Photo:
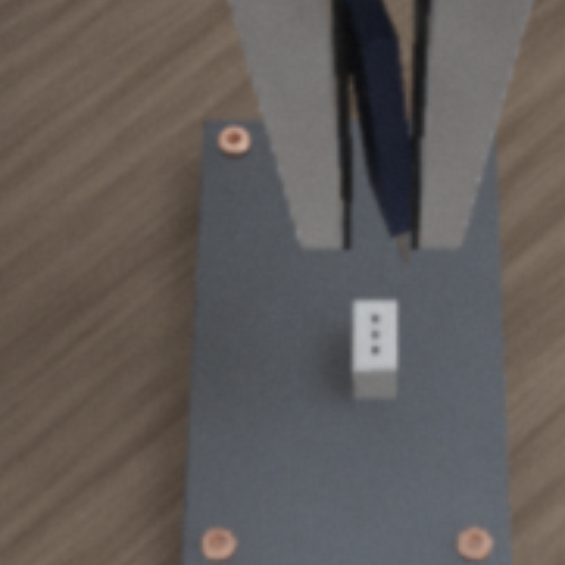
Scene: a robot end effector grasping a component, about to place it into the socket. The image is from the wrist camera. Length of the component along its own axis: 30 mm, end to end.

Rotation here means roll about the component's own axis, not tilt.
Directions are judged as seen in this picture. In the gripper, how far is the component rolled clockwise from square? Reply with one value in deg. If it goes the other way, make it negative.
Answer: -18
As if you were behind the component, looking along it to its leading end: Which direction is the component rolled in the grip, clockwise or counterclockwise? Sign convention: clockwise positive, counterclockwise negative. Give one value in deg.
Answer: -18
